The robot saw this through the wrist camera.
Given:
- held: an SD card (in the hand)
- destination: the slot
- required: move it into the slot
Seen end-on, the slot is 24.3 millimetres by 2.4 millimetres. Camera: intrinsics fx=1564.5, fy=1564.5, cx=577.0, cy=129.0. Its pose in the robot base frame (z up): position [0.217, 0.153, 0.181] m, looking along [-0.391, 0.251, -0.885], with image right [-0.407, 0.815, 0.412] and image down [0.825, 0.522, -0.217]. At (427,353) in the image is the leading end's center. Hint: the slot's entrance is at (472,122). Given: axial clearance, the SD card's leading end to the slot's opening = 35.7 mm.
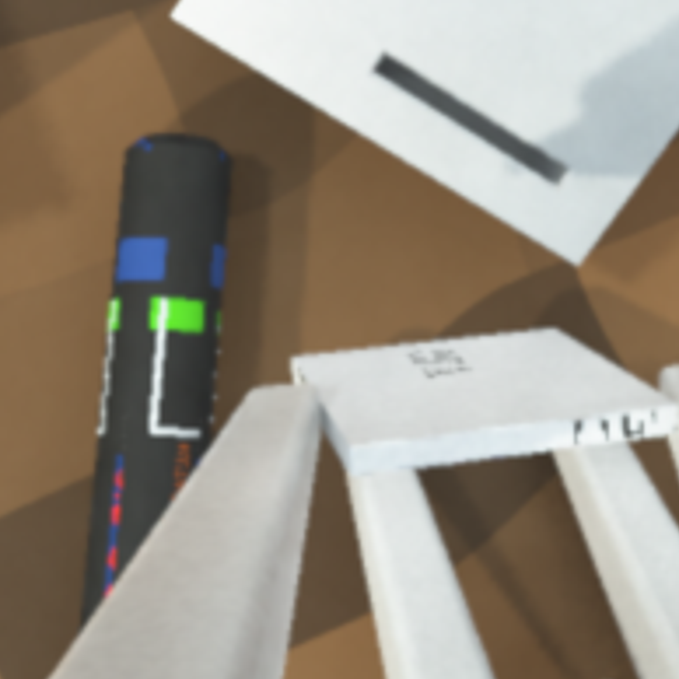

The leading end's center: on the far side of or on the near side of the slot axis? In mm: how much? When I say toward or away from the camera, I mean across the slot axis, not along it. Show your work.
Leading end at (427,353), slot at (472,122)
Gap along the axis ≈ 35.7 mm
Pushed straight in, it lands at (424,213)
Its miss has a component of 87.8 px to the far side
Scale that way ≈ 8.54 px/mm
Offset = 87.8 / 8.54 = 10.3 mm
Answer: Far side, 10.3 mm
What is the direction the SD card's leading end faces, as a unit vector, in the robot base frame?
[-0.29, -0.03, -0.95]
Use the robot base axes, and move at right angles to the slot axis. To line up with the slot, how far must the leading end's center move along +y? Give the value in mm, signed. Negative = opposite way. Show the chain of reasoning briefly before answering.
Move right ≈ 5.9 mm, along [-0.49, 0.80, 0.35]
Move to the far side ≈ -10.3 mm, along [0.65, 0.60, -0.46]
y: 5.9 × 0.8 + -10.3 × 0.6 = -1.5 mm
Answer: -1.5
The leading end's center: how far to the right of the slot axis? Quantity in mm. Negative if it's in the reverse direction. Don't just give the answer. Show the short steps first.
Leading end at (427,353), slot at (472,122)
Gap along the axis ≈ 35.7 mm
Pushed straight in, it lands at (424,213)
Its miss has a component of 53.8 px left
Scale that way ≈ 9.06 px/mm
Offset = 53.8 / 9.06 = 5.9 mm
Answer: -5.9
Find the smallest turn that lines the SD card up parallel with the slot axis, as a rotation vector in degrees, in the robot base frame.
[2, 18, -1]
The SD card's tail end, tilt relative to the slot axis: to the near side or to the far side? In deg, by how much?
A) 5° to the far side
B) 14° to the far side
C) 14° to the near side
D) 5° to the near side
C
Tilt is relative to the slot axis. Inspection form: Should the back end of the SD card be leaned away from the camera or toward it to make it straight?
The back end should be leaned 14° away from the camera.
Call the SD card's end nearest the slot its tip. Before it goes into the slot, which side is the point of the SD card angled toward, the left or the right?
It's angled toward the left.
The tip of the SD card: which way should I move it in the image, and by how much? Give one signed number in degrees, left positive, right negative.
-12°
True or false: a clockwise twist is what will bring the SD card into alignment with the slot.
True
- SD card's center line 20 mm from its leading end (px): (480,402)
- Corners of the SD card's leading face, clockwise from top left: (291,356), (554,328), (555,350), (293,380)
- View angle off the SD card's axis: 16°
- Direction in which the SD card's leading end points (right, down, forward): [-0.30, -0.05, 0.95]
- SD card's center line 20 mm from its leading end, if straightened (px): (429,466)
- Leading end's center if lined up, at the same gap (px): (486,243)
